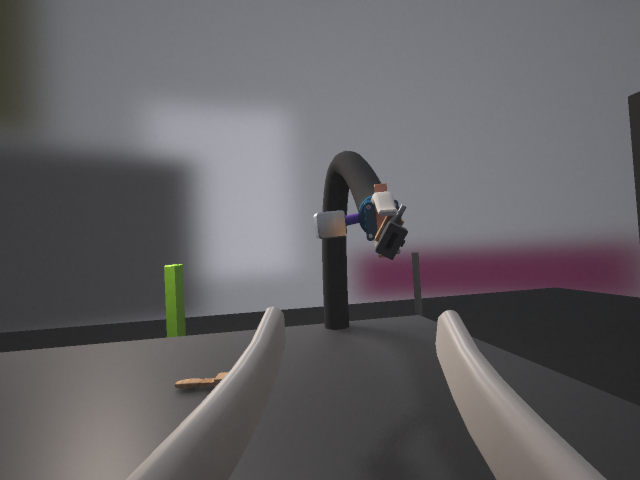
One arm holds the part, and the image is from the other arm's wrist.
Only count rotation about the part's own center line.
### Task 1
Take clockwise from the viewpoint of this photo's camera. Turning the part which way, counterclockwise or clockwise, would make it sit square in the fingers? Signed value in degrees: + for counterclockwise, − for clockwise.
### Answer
30.7

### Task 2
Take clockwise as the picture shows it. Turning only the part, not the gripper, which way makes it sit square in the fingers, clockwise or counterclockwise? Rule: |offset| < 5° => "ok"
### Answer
Counterclockwise

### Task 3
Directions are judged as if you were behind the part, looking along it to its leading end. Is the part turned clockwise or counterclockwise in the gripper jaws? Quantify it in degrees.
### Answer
30.7° counterclockwise
